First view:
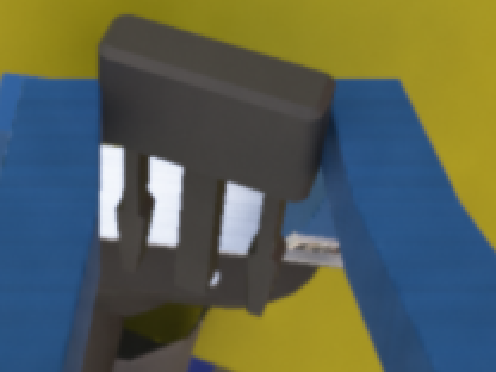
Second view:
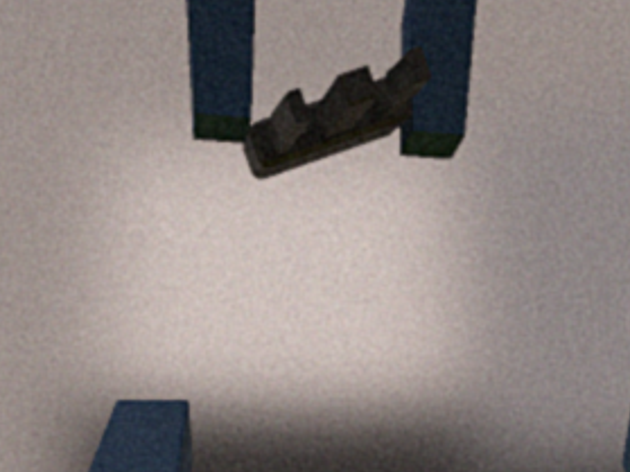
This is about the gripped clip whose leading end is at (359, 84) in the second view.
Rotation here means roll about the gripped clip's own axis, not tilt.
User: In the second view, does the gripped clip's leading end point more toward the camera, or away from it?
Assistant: toward
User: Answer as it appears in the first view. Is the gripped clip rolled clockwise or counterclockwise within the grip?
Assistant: clockwise
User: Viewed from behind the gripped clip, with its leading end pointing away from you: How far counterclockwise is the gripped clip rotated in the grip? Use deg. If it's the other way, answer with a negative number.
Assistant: -23
